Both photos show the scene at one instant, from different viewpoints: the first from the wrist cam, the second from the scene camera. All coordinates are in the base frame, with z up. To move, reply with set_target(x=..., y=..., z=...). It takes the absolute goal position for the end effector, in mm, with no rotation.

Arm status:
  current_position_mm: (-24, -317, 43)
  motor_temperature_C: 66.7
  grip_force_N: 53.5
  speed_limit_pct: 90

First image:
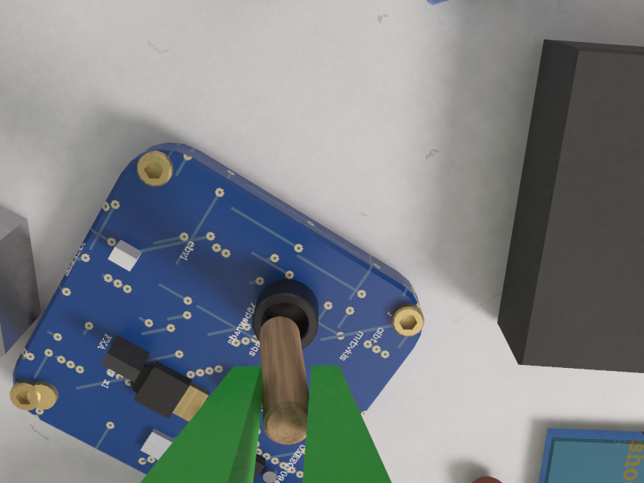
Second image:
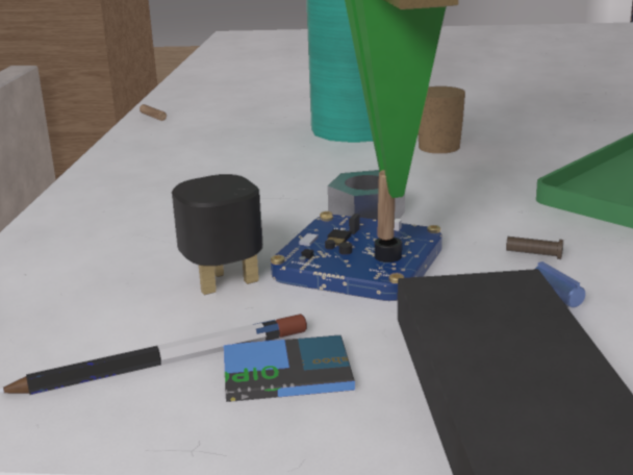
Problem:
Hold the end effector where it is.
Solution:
set_target(x=-24, y=-317, z=43)
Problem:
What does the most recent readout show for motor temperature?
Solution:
66.7 C
